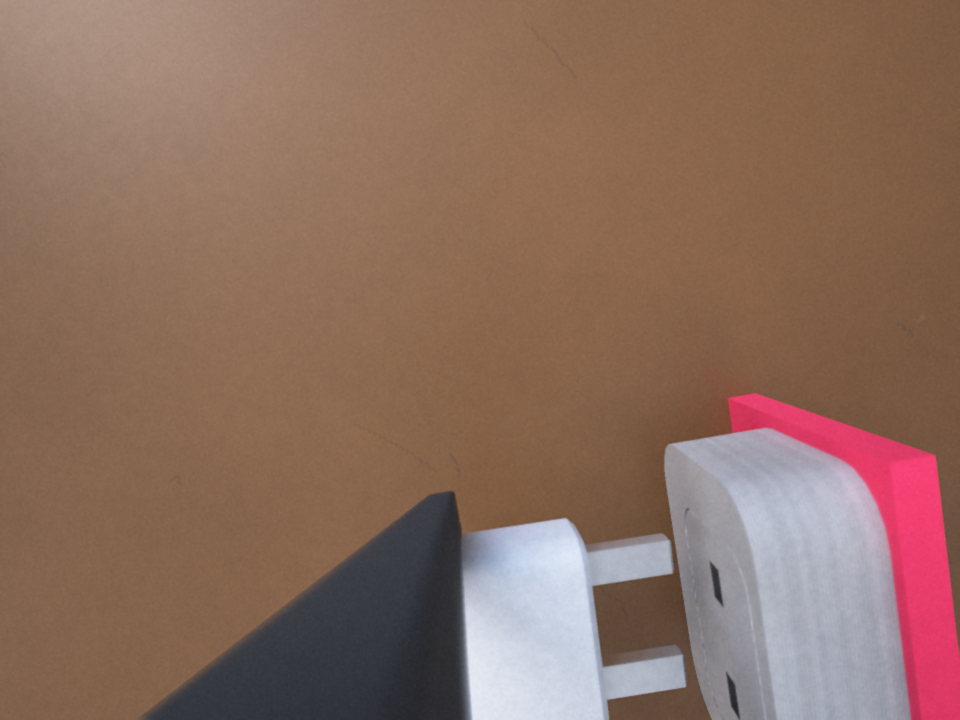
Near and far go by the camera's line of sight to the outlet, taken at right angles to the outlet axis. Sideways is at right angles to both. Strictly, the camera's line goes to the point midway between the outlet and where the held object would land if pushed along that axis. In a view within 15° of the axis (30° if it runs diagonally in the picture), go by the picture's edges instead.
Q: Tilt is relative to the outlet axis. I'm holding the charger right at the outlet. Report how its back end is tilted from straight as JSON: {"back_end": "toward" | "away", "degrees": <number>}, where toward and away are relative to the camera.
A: {"back_end": "toward", "degrees": 3}

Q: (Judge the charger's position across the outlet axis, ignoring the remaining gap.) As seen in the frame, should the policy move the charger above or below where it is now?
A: Below

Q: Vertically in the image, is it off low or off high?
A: High

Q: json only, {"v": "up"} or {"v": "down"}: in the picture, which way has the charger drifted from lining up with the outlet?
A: {"v": "up"}
